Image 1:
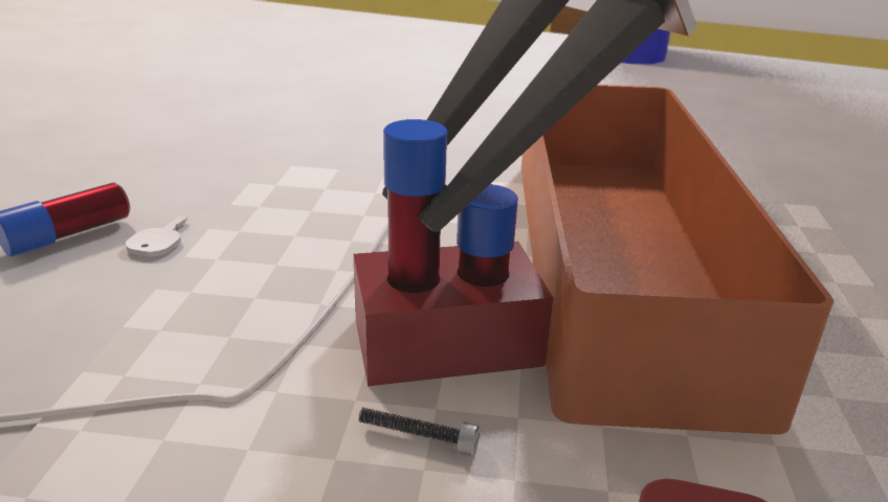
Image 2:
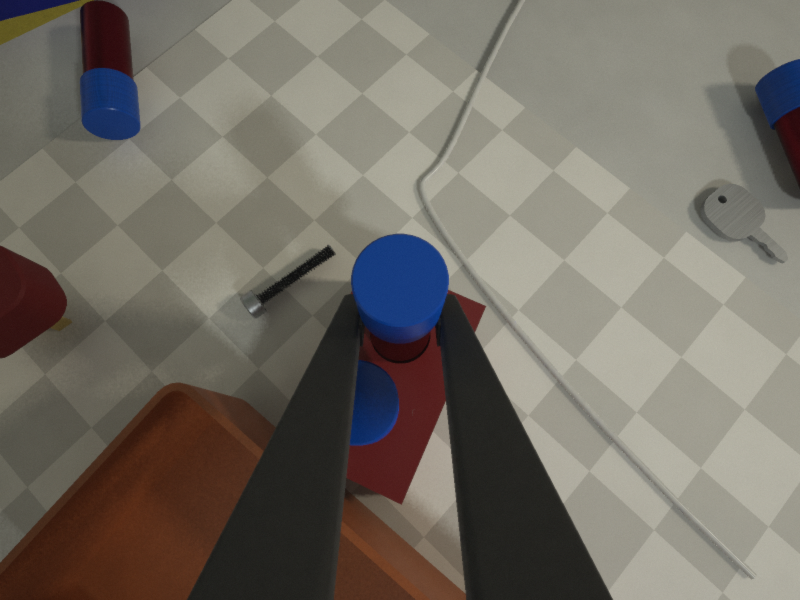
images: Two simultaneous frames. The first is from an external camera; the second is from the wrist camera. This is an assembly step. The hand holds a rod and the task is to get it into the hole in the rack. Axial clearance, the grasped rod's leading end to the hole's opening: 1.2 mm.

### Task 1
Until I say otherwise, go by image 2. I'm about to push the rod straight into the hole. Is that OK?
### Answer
Yes. It's lined up and straight, so push it straight in.

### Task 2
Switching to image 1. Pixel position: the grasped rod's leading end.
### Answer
(413, 276)

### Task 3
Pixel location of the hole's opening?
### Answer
(413, 278)

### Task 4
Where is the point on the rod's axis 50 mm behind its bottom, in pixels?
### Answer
(415, 163)

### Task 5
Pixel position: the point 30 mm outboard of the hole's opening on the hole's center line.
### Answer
(414, 213)

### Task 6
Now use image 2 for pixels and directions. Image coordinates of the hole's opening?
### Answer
(400, 333)

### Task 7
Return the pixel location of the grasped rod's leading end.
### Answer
(399, 332)

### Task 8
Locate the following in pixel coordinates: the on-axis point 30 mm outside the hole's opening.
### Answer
(400, 313)

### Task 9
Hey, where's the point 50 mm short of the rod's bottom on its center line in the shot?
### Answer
(399, 294)

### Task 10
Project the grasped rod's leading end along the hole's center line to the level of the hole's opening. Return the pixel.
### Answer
(399, 333)

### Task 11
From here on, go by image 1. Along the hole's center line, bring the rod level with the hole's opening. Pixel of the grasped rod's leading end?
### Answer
(413, 278)

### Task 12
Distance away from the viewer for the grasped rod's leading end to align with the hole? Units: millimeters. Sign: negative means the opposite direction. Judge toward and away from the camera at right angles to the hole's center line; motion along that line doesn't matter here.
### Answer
0

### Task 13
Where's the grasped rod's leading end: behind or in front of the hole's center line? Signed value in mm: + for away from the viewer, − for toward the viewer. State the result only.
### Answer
0
